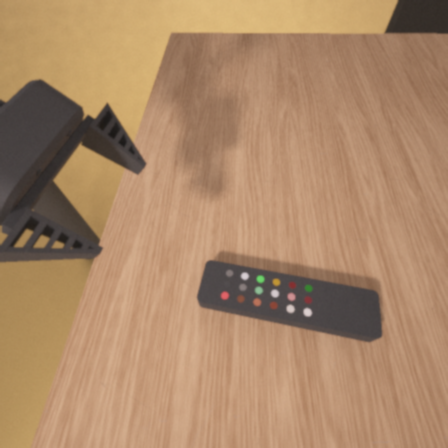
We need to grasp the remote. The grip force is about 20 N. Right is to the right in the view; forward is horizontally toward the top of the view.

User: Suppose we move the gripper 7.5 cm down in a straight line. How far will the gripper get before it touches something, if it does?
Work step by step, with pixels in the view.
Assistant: Path of the gripper's tip: [122, 207] to [148, 253]
Height above the table: 12.1 cm to 4.6 cm
Nothing is in the way.
Answer: All the way
